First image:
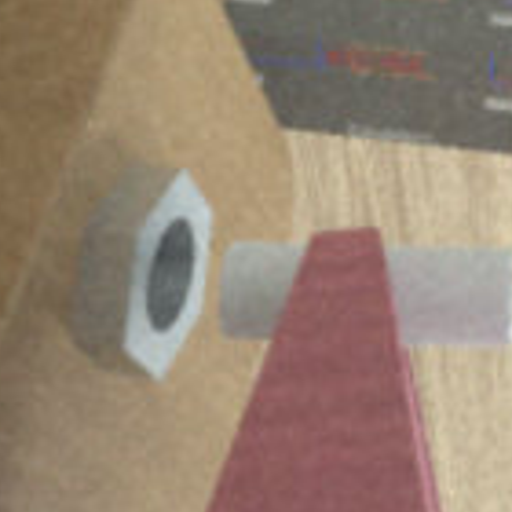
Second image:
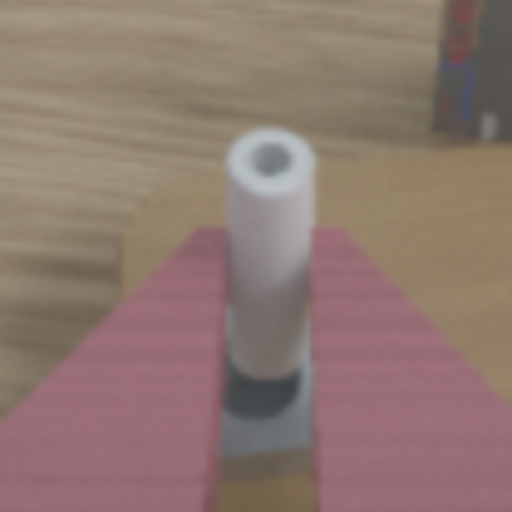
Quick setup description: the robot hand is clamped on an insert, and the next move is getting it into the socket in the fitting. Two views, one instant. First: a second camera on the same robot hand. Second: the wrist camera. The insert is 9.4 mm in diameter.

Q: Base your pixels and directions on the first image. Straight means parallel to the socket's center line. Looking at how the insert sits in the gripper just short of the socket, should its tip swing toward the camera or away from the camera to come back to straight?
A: Its tip should swing 4° away from the camera.

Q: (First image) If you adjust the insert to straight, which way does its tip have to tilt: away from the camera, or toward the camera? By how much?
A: Away from the camera, 4 degrees

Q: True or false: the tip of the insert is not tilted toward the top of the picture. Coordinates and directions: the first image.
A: True

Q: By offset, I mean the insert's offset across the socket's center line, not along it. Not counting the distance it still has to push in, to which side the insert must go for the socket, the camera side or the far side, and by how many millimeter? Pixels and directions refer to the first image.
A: To the camera side, 1.3 mm.

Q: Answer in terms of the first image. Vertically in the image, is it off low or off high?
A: Low
